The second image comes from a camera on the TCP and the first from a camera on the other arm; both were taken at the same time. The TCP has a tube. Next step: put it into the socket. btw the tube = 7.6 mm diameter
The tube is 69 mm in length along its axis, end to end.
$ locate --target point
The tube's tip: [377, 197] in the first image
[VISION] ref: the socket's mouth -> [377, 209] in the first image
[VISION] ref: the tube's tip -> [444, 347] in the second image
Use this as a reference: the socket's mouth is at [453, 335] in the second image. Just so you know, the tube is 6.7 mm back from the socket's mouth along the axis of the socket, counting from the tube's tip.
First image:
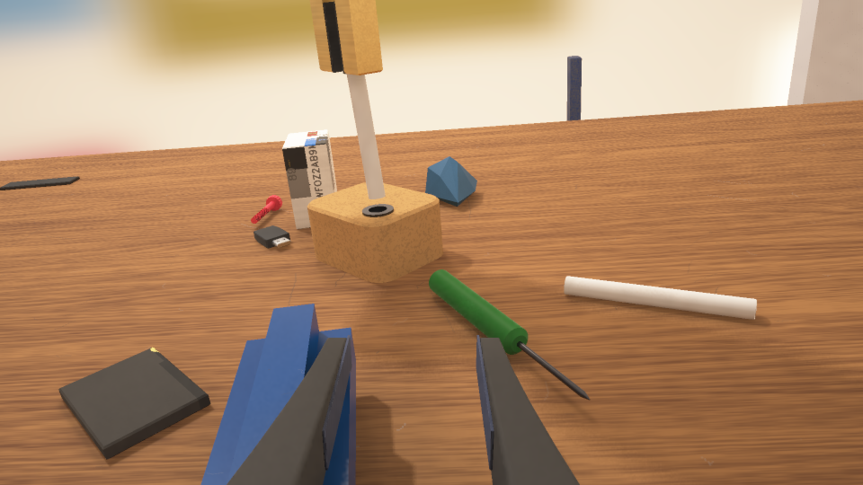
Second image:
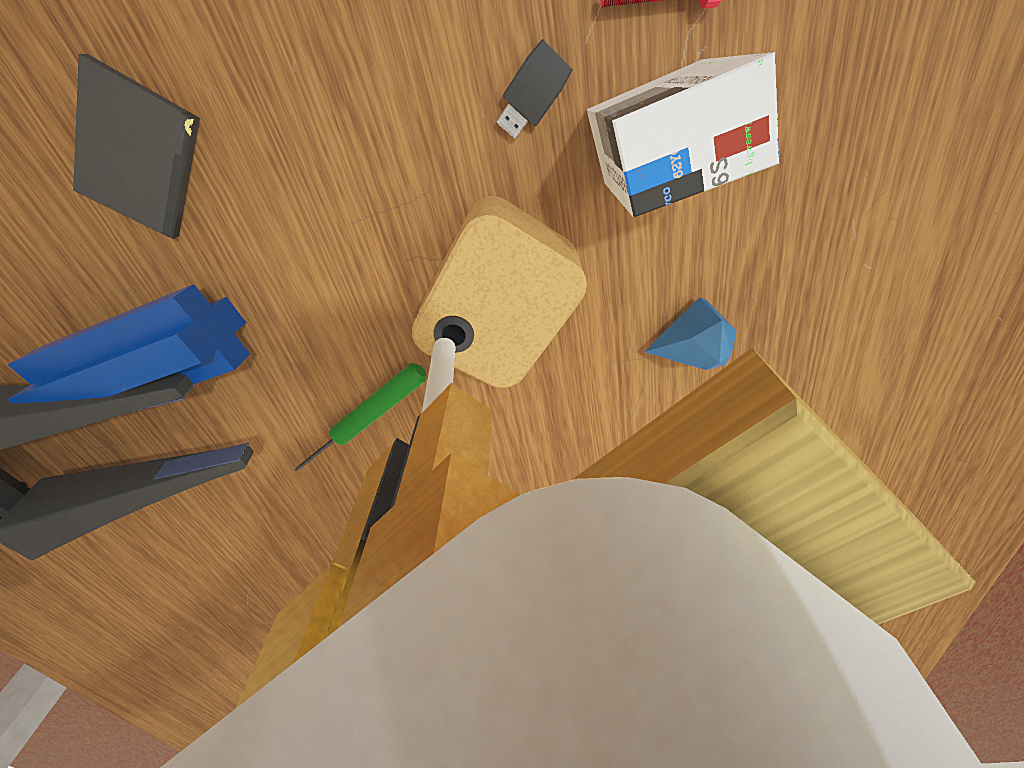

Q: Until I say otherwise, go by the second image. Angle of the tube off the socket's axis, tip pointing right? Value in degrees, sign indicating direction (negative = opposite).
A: -3.3
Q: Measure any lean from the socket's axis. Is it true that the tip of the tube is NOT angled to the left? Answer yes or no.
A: no
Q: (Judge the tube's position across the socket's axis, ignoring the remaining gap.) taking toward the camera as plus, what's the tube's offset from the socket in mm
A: -2.0 mm
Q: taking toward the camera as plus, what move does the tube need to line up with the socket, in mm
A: +2.0 mm
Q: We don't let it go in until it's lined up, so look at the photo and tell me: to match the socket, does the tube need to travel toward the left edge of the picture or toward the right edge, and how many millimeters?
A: Toward the right edge, 2.0 mm
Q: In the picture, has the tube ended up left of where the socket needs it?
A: Yes
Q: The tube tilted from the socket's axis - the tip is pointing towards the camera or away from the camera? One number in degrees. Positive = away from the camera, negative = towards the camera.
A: 6.3
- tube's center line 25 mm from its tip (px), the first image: [367, 142]
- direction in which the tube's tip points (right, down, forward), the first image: [0.14, 0.95, 0.28]
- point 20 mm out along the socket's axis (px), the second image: [446, 364]
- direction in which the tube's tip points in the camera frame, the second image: [-0.08, -0.49, 0.87]
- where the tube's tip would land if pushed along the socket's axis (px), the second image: [446, 338]
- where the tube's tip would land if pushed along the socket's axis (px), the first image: [378, 211]
